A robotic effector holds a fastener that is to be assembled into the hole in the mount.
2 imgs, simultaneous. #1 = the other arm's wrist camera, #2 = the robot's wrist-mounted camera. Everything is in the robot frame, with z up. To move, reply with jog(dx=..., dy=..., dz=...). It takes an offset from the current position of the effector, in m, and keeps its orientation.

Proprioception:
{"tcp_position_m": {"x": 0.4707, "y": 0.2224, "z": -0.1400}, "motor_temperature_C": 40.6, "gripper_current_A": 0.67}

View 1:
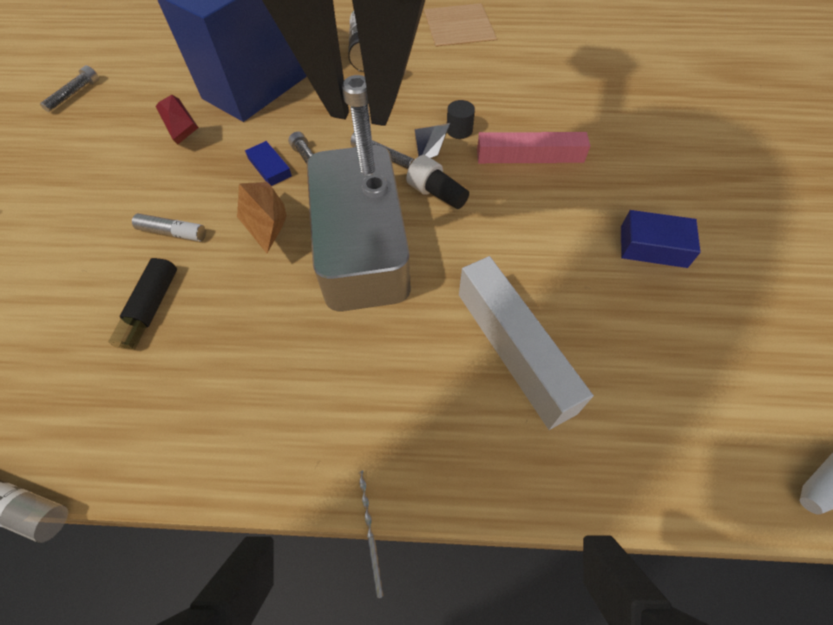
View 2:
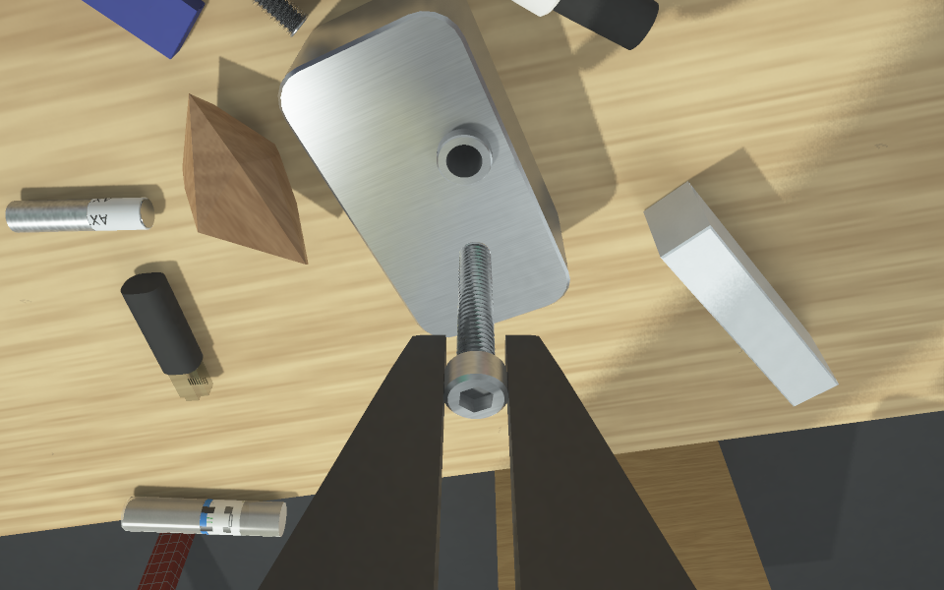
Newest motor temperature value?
40.6 C
